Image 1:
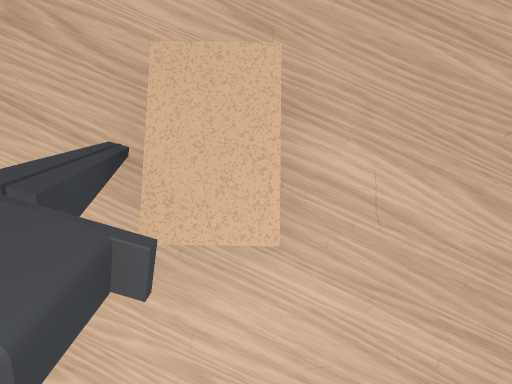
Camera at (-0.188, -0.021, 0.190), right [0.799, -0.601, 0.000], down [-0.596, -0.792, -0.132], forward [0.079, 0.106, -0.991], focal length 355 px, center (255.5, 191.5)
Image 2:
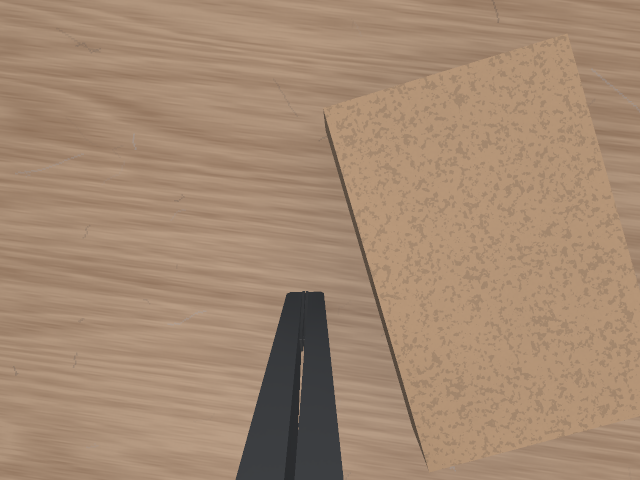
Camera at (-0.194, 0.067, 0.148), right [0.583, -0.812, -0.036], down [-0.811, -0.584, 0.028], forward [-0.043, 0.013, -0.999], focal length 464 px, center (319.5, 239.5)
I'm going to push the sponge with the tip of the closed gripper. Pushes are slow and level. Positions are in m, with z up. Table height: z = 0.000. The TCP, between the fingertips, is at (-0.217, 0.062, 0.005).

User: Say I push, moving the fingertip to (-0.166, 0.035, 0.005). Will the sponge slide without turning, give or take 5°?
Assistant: No.

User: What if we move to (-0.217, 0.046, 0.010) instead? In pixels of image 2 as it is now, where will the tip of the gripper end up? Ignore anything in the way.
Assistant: (346, 329)

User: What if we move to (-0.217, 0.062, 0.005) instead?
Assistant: (304, 296)

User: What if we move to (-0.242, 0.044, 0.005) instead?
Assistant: (305, 395)
